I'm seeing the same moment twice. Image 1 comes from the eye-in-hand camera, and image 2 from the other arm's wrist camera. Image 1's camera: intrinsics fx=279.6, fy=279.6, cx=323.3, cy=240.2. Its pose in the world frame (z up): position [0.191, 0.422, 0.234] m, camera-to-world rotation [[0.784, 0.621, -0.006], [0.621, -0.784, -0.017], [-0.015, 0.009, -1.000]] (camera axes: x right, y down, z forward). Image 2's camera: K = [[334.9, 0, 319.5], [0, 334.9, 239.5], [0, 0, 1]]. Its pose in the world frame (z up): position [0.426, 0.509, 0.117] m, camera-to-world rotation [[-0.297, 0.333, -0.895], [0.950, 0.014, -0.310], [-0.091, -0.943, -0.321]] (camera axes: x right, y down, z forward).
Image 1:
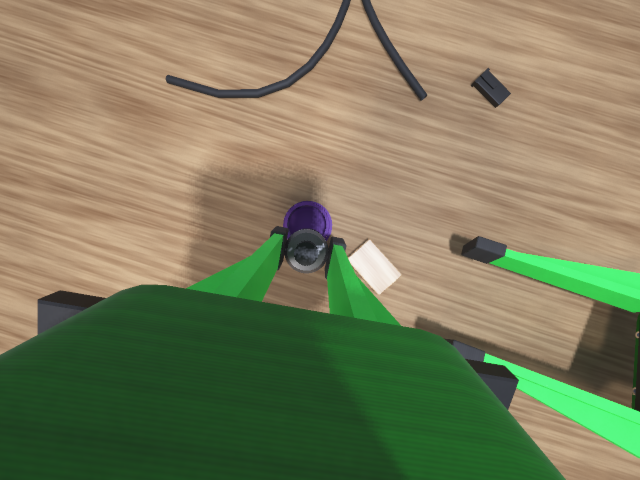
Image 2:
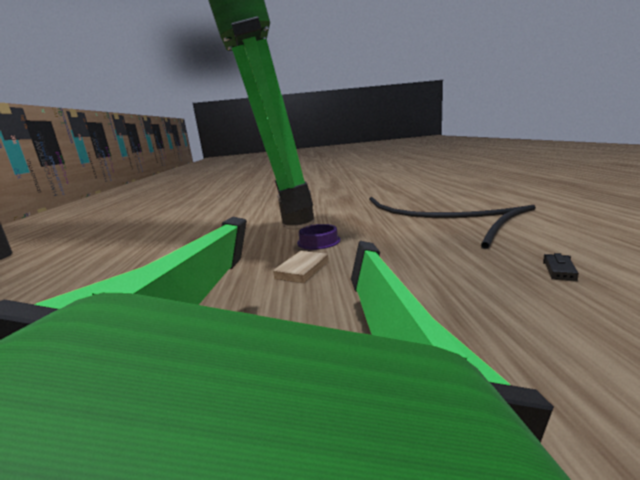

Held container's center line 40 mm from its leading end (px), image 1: (306, 253)
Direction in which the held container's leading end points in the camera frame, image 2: [0.12, 0.91, 0.39]
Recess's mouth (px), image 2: (317, 229)
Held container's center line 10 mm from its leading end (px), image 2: (297, 212)
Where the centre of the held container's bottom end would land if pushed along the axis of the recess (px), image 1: (308, 247)
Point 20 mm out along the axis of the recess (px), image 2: (315, 206)
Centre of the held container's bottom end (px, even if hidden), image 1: (307, 247)
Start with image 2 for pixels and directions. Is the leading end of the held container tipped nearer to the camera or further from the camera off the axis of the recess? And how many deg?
Further, 4°
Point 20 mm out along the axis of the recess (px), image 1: (304, 223)
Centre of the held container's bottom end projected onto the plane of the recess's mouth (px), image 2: (299, 233)
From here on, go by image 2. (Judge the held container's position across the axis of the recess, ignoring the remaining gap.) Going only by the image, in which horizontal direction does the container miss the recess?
Leftward
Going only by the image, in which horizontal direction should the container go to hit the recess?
Rightward
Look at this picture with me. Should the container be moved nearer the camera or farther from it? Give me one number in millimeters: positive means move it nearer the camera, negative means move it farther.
-6 mm
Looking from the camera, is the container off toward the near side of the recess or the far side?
Near side
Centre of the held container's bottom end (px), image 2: (298, 224)
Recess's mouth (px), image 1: (306, 224)
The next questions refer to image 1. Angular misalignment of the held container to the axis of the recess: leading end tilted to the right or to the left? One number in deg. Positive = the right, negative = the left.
-3
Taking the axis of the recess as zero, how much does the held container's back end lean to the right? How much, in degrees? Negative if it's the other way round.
3
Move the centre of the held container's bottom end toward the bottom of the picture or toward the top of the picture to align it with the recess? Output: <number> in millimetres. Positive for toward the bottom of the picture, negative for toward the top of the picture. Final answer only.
-16
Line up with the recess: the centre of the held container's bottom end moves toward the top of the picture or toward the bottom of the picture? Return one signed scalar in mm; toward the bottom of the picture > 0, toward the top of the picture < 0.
-16
